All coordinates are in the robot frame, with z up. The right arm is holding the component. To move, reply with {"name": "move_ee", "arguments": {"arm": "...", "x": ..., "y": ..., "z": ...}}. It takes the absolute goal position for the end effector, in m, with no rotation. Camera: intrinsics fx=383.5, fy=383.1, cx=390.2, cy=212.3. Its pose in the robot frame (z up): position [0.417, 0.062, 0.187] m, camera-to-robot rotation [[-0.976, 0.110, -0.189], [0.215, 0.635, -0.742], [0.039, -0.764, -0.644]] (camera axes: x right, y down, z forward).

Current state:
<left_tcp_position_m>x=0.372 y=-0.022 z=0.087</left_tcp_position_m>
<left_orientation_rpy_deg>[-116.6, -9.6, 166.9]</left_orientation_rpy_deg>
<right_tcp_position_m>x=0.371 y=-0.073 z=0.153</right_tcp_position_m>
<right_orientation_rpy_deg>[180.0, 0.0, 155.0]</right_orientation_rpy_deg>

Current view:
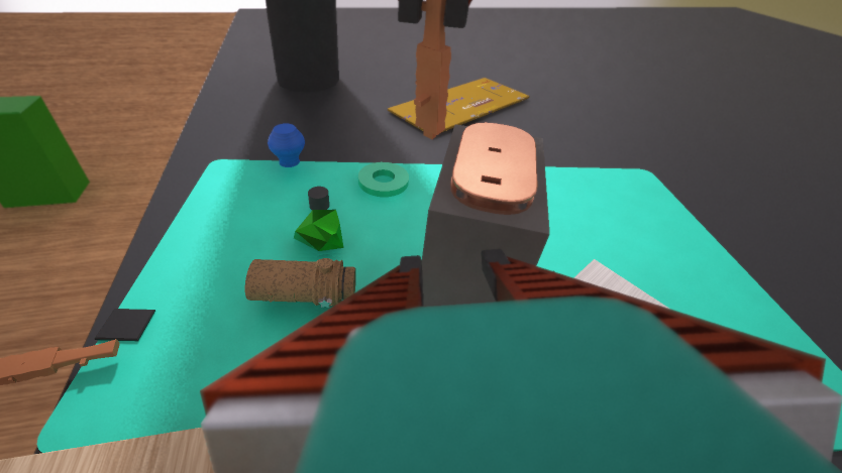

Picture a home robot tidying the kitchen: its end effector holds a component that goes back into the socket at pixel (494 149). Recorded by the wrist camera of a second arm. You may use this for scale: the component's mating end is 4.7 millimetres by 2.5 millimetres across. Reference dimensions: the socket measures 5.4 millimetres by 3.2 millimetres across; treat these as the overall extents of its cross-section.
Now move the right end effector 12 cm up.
{"name": "move_ee", "arguments": {"arm": "right", "x": 0.371, "y": -0.073, "z": 0.273}}
